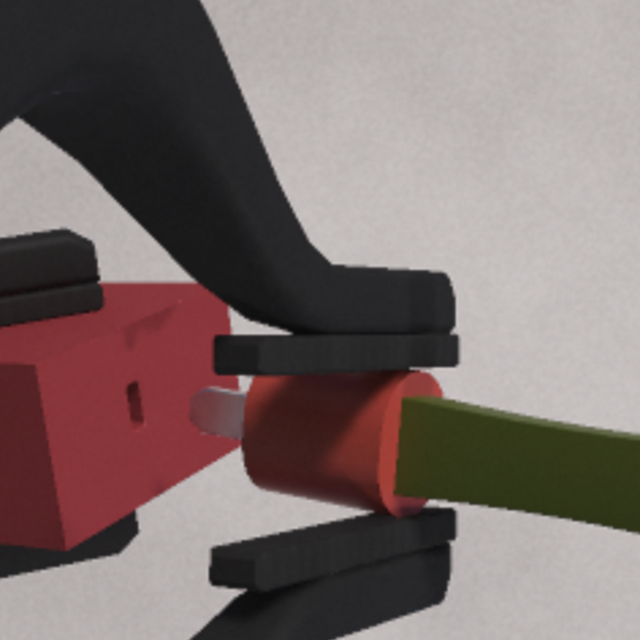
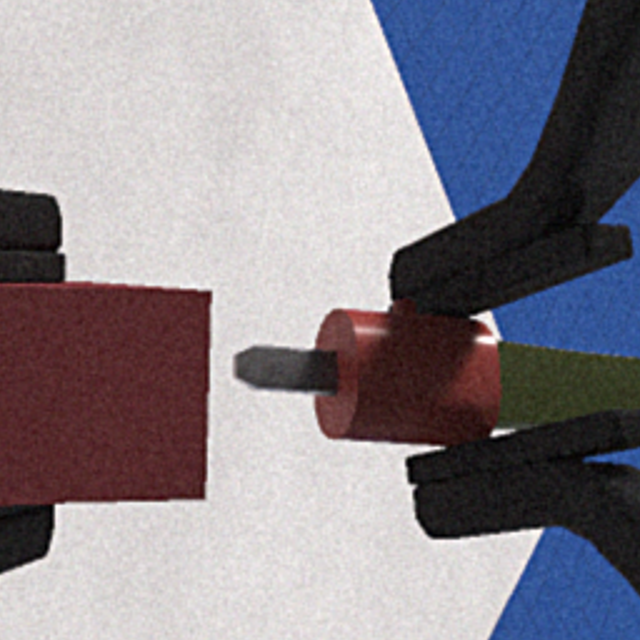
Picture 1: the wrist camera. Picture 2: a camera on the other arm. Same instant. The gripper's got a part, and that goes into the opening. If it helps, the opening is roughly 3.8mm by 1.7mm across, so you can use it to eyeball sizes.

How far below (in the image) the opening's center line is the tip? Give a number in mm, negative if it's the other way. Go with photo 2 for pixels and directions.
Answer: -0.5
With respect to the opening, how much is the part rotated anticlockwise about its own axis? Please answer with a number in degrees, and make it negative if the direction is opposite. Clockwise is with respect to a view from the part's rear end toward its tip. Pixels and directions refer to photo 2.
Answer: -15
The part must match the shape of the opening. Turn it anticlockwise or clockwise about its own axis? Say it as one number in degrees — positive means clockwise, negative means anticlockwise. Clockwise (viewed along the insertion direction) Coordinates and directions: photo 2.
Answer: -15
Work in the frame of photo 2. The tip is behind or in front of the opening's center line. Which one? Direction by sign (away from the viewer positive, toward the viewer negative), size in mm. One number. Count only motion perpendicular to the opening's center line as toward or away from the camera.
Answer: -1.4
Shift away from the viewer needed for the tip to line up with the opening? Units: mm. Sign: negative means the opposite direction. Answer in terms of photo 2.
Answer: 1.4
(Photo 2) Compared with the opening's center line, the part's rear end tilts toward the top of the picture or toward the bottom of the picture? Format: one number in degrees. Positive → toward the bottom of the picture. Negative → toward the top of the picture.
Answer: 4
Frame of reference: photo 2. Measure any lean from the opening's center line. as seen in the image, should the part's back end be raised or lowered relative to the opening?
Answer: it should be raised.
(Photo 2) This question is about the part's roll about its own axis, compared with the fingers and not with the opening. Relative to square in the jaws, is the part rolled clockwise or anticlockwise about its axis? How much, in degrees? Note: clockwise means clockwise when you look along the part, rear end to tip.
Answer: 0°
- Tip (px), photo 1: (192, 407)
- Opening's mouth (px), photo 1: (136, 406)
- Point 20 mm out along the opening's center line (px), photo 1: (351, 417)
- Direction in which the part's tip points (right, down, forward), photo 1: [-0.82, -0.10, 0.56]
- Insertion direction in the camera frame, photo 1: [-0.87, -0.01, 0.50]
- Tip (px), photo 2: (234, 366)
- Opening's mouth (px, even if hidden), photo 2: (150, 372)
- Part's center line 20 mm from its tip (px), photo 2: (467, 383)
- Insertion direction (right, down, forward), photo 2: [-0.96, -0.02, -0.29]
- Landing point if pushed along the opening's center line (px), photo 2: (157, 365)
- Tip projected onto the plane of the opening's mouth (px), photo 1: (125, 403)
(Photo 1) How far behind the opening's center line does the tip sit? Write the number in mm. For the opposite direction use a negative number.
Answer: -1.5
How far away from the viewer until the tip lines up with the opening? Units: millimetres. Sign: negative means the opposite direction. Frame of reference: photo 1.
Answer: 1.5
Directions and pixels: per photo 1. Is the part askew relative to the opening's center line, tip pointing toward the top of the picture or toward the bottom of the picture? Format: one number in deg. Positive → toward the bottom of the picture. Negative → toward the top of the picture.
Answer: -5
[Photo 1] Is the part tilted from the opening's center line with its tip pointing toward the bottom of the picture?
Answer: No
